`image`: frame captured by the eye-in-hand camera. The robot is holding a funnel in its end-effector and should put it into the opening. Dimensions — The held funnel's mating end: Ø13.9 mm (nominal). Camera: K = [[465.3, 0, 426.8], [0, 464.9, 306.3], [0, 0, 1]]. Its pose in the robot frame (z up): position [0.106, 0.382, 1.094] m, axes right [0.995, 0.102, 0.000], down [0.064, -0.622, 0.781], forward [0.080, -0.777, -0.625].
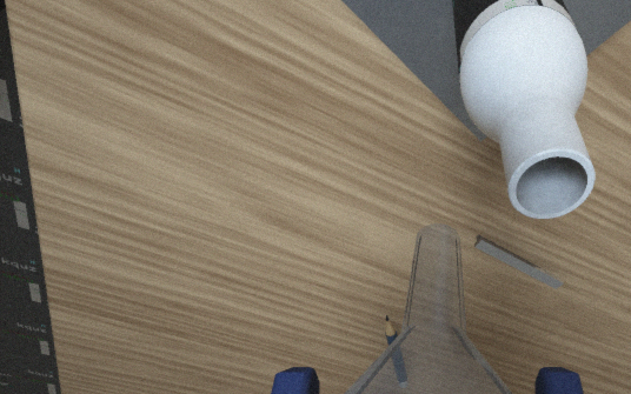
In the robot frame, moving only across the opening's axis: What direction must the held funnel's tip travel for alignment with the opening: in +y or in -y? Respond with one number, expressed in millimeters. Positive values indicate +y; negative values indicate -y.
18.3
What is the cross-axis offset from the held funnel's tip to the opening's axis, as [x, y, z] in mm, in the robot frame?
[23.4, 18.3, 0.0]
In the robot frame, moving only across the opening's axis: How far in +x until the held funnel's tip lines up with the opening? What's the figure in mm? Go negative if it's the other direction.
23.4
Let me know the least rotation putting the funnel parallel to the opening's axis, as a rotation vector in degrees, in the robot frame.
[1, 3, 0]
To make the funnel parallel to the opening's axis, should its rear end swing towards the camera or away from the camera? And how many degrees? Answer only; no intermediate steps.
Away, 2°
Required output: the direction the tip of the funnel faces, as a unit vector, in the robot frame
[0.05, -0.02, -1.00]
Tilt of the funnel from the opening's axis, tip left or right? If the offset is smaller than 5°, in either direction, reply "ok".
ok
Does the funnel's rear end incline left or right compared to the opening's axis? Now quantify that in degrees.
Left, 2°
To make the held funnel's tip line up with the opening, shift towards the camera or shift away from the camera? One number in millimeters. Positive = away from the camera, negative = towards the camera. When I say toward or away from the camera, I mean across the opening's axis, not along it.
-10.3
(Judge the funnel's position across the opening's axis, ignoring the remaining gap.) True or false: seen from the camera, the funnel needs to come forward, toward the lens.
True
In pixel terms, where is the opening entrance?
(551, 187)
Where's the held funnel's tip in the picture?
(437, 240)
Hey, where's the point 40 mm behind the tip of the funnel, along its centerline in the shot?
(432, 378)
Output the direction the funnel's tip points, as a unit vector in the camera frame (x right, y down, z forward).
[0.04, -0.77, 0.64]
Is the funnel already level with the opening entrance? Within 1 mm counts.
Yes
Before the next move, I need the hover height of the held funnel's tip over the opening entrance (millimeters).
0.4 mm
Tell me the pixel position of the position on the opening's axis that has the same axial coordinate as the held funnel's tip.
(551, 188)
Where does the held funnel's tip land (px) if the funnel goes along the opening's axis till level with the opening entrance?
(437, 239)
